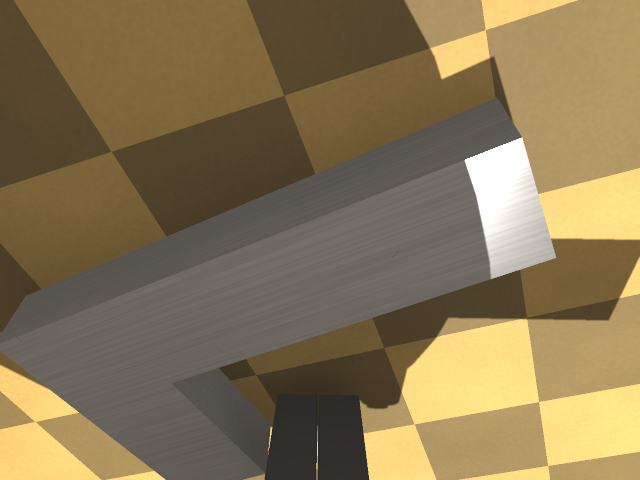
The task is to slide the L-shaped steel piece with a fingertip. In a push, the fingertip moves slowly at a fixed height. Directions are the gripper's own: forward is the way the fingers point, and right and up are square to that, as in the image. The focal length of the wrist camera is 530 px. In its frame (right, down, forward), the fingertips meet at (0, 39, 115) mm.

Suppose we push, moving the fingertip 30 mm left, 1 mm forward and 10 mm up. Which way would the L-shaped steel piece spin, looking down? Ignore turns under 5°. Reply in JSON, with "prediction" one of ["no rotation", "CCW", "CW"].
{"prediction": "CW"}

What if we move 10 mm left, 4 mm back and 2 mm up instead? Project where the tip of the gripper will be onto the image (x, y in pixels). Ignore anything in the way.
(268, 432)
